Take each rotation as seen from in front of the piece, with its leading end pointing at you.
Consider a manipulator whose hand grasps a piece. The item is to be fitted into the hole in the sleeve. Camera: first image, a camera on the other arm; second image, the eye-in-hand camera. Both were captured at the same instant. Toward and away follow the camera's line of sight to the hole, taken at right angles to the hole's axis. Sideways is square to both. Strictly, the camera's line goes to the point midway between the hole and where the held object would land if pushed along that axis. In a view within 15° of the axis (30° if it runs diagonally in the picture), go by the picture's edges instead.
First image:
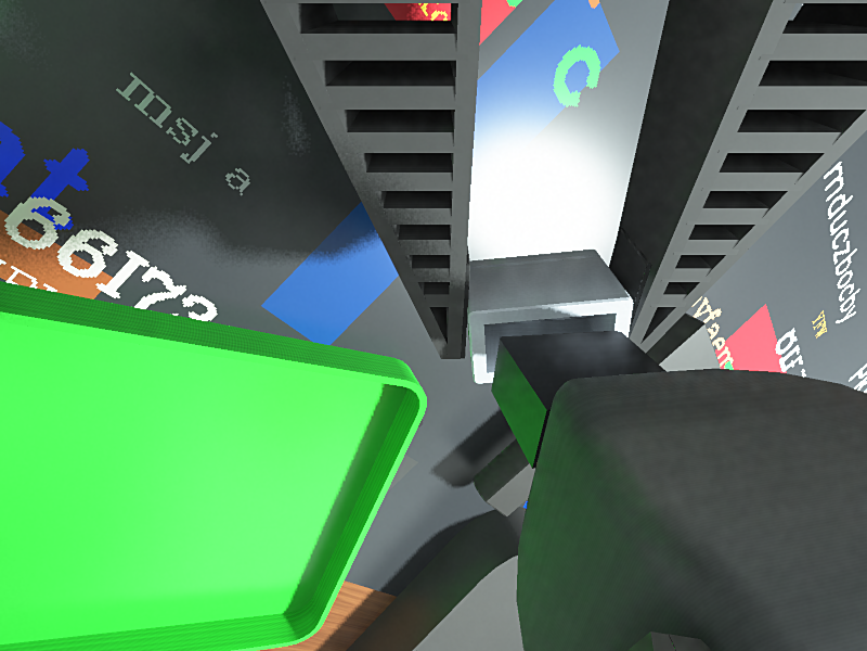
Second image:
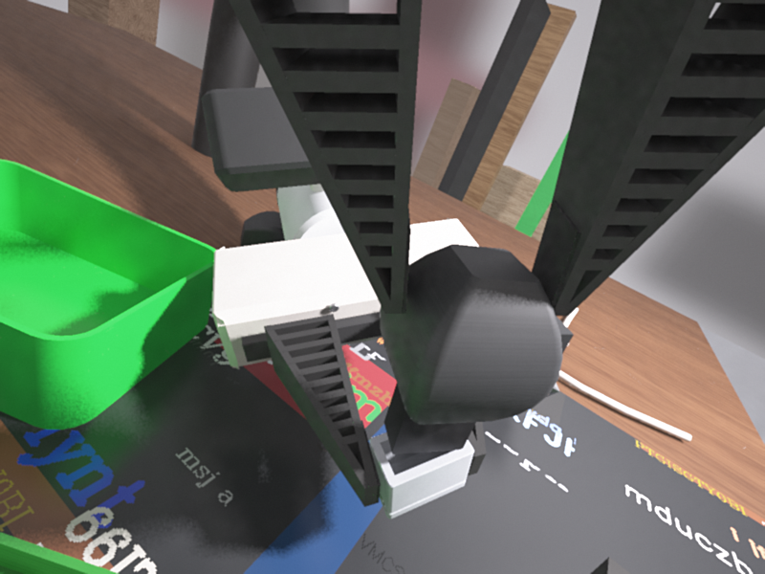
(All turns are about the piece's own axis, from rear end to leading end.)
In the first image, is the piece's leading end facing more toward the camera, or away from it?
Away
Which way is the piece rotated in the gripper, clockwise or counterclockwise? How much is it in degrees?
13° clockwise
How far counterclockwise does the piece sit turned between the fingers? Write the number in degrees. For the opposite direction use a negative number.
-13
